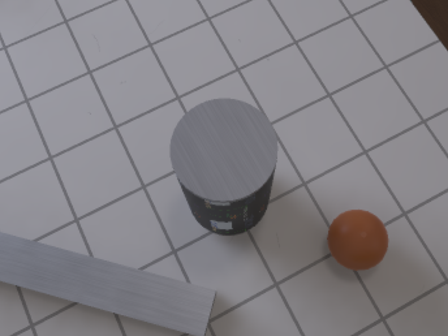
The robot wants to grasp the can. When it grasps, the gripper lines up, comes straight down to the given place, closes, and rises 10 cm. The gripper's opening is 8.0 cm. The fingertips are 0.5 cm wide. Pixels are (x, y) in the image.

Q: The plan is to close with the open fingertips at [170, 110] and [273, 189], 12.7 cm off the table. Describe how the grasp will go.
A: The fingers miss it, and close on air.
